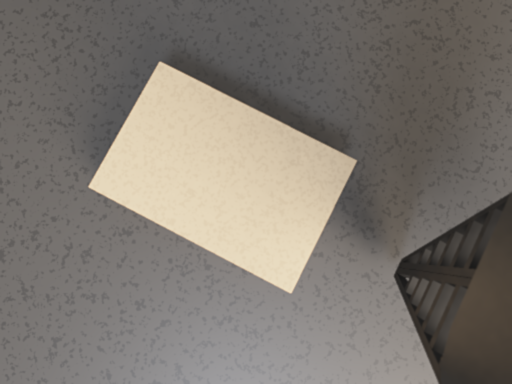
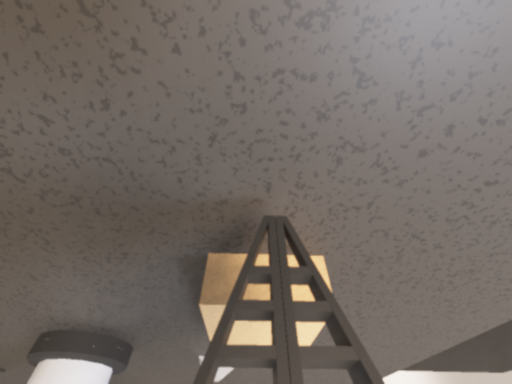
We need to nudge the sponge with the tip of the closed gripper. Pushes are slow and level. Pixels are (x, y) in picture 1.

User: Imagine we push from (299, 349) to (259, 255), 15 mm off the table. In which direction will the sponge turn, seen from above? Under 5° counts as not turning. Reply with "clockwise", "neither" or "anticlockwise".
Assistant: anticlockwise
